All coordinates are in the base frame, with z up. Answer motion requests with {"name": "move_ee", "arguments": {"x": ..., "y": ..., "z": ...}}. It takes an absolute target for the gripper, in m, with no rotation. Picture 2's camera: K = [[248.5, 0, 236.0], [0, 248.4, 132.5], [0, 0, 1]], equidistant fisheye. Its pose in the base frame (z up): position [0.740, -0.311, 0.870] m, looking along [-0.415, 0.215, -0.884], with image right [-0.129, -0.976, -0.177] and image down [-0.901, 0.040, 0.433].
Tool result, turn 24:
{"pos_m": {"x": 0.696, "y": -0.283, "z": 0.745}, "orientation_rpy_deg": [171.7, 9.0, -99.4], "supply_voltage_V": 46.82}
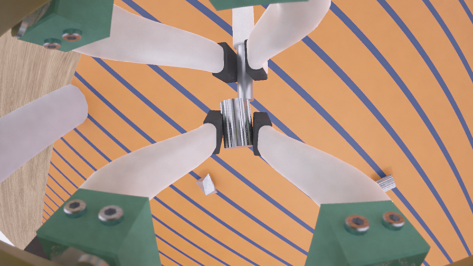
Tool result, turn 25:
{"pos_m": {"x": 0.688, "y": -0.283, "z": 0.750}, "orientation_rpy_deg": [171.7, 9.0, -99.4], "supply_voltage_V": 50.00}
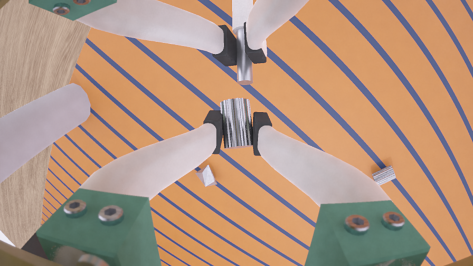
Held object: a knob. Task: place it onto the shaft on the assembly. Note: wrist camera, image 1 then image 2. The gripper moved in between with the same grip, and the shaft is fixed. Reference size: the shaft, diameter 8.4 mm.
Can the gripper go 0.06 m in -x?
{"name": "move_ee", "arguments": {"x": 0.628, "y": -0.283, "z": 0.750}}
